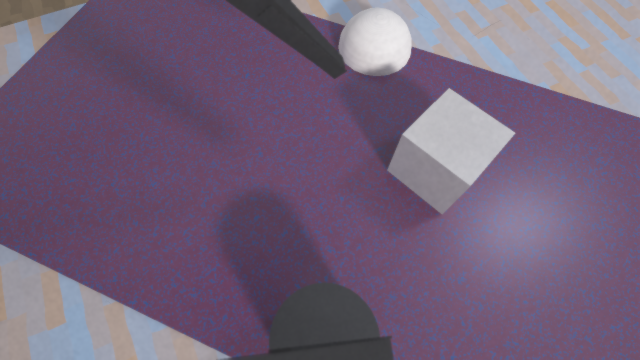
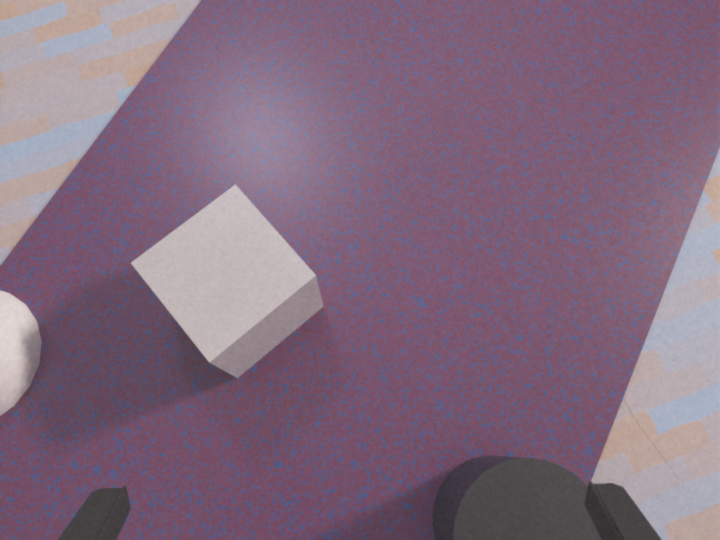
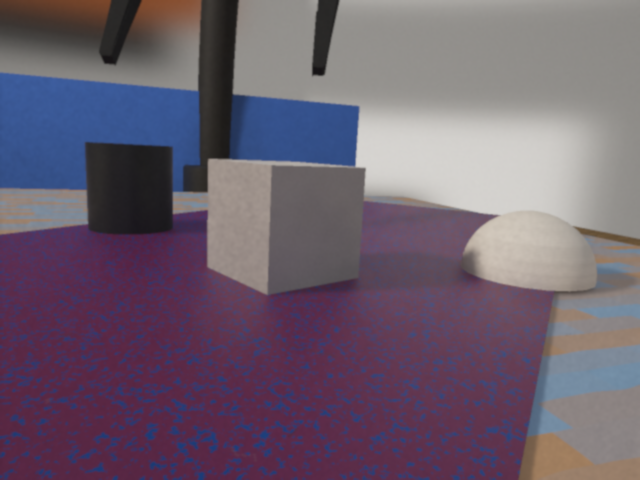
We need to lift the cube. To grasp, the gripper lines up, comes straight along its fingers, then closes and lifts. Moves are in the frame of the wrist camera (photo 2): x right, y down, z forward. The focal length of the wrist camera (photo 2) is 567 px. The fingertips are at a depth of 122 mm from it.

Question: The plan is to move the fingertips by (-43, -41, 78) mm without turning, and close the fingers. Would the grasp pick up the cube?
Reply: Yes
